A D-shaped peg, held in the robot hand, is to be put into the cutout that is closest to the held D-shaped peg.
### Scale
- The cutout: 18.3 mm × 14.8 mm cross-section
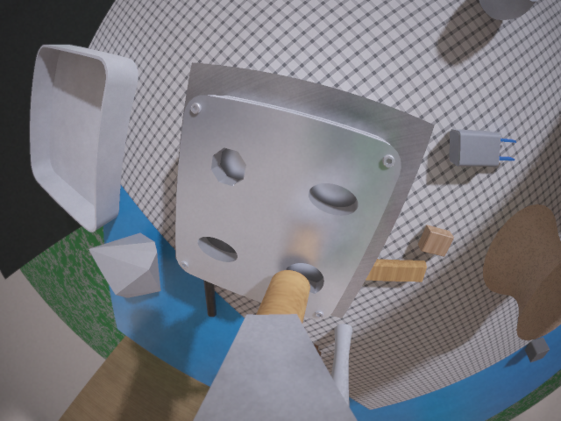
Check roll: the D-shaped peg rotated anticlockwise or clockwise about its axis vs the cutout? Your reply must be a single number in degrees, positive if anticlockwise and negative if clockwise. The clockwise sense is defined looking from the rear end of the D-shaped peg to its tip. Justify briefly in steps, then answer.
Across its tip, its midline runs from x=271, y=282 to x=310, y=289
Matched to the cutout, that would run from x=271, y=279 to x=309, y=292
So it's rolled about 13° anticlockwise
So: 13
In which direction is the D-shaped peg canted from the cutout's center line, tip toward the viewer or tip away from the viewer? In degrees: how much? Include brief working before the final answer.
If it were straight, the D-shaped peg would be seen about 43° from end-on
It's seen about 42° from end-on
Its rear end leans 43 - 42 = 1° toward the viewer, so its tip points away from the viewer
So: 1° away
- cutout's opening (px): x=303, y=280
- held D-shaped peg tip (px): x=290, y=286
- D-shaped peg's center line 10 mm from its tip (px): x=285, y=302
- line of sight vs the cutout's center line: 41°
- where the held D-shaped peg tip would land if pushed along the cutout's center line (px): x=293, y=277
